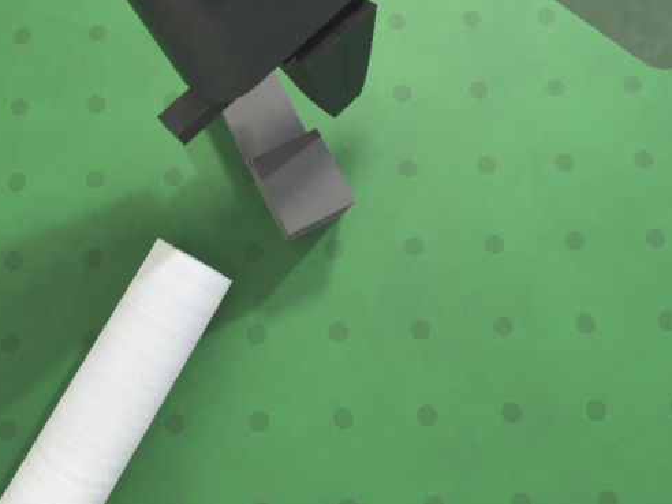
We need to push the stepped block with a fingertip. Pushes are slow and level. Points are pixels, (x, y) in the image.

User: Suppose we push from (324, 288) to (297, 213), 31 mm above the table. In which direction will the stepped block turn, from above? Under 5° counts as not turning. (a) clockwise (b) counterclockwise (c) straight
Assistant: c
